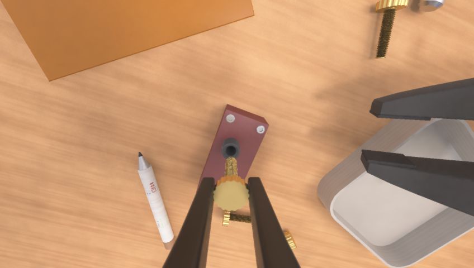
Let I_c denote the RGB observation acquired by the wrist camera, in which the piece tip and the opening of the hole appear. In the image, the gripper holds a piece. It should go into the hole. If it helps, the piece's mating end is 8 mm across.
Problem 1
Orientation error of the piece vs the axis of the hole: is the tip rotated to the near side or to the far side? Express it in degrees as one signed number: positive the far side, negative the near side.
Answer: 0.0

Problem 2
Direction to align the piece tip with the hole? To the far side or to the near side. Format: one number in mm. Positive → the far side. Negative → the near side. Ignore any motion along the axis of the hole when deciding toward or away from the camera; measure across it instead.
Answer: -3.0

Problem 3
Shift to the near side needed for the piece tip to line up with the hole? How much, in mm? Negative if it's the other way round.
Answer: 3.0
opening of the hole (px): (230, 151)
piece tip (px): (231, 161)
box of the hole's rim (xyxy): [225, 146, 236, 156]
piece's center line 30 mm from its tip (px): (231, 185)
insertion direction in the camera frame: [-0.03, -0.33, 0.94]
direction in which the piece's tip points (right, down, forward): [-0.03, -0.33, 0.94]
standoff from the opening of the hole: 11.0 mm
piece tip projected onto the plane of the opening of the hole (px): (231, 155)
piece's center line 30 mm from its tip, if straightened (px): (231, 185)
